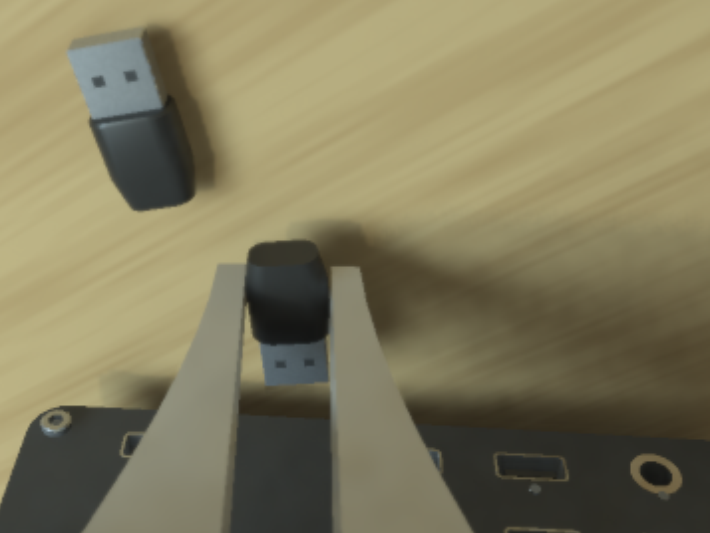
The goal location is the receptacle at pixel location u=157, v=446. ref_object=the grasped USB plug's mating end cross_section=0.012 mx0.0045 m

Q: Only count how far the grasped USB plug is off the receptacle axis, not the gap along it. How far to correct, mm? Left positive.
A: 26.9 mm
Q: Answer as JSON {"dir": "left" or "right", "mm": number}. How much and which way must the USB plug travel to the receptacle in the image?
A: {"dir": "left", "mm": 26.9}
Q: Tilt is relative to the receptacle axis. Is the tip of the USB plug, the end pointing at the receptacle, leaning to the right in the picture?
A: Yes
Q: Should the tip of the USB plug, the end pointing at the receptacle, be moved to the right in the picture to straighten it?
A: No
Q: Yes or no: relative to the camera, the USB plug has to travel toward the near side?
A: Yes
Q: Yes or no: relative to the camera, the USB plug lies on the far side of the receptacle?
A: Yes
